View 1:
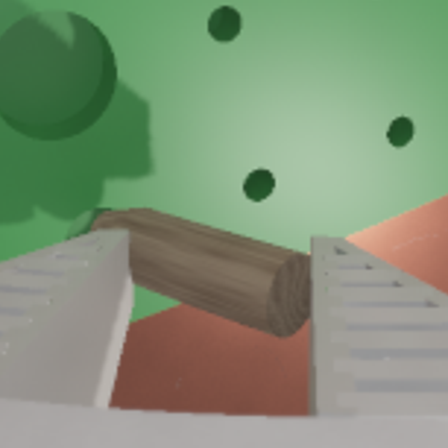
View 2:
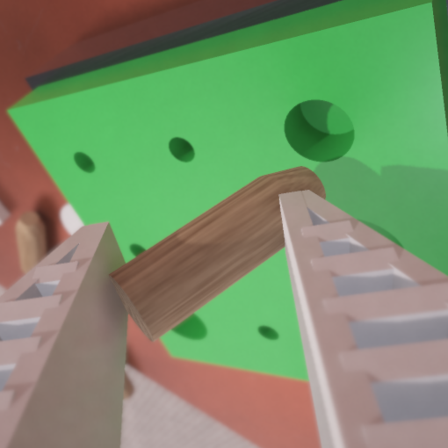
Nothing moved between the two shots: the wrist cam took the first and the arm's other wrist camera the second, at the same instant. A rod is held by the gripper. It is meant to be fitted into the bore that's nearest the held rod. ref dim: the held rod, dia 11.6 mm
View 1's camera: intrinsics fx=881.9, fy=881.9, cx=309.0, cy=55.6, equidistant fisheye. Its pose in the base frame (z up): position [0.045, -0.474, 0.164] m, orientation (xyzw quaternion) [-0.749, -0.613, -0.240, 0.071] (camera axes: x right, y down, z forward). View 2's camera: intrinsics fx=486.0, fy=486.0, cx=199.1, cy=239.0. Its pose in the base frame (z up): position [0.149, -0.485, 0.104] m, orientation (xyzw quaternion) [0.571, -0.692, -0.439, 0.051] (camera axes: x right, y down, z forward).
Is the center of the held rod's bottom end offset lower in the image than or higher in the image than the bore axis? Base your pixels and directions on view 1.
Higher

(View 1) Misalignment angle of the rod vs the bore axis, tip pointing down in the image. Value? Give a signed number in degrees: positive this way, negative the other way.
+1
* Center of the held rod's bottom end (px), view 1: (107, 233)
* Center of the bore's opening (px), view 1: (100, 242)
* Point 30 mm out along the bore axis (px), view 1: (153, 324)
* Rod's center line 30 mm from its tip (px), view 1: (259, 285)
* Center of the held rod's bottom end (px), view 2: (309, 185)
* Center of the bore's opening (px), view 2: (318, 132)
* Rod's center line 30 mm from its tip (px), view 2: (162, 286)
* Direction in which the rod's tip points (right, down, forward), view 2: [0.79, -0.53, 0.31]
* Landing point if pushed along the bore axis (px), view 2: (323, 157)
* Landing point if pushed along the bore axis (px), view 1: (94, 214)
